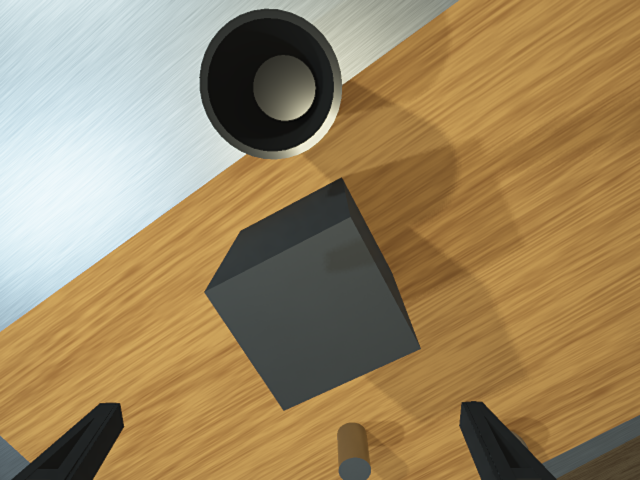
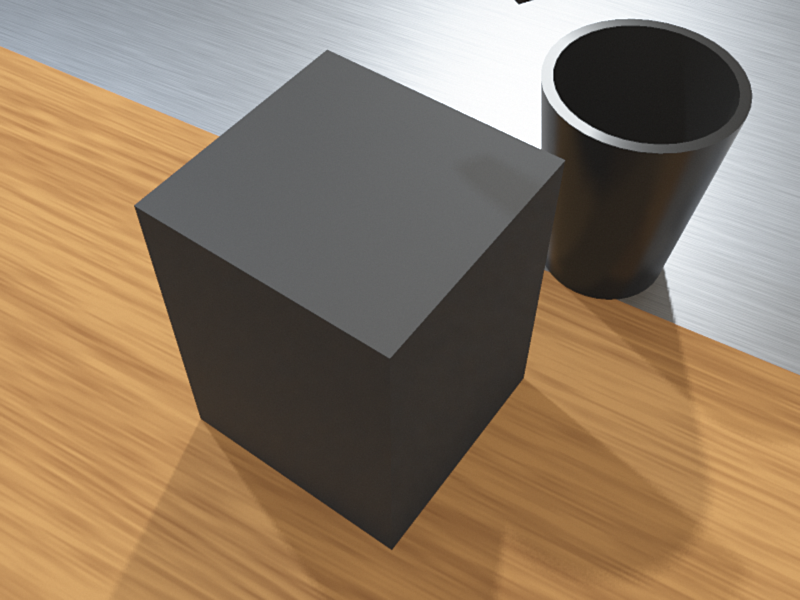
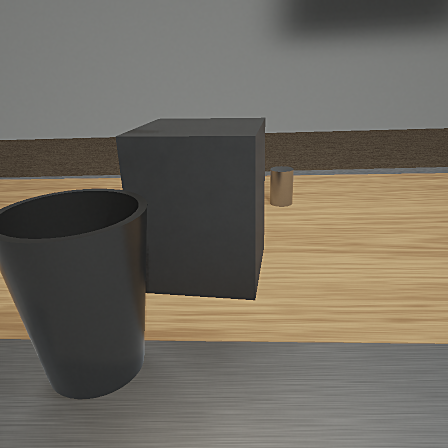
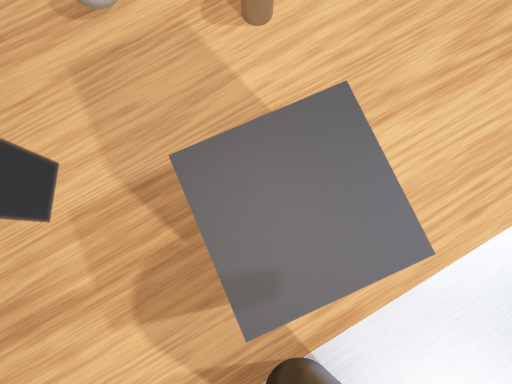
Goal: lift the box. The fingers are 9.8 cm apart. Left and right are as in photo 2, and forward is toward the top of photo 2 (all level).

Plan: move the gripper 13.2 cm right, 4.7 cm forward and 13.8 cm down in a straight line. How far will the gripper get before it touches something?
About 13.7 cm
